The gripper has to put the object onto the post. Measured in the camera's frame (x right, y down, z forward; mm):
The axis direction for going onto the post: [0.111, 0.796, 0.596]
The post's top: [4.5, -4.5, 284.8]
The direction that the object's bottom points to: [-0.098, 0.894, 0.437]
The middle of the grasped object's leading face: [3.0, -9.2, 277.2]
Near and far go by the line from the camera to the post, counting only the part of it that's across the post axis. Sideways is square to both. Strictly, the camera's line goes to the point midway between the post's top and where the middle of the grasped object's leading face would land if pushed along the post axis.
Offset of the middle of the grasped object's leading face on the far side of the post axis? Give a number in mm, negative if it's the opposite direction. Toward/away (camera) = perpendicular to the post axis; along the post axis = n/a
-3.3
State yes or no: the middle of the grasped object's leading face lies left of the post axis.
yes
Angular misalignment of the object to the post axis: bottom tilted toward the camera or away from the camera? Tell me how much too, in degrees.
10.2° toward
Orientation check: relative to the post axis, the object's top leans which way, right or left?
right
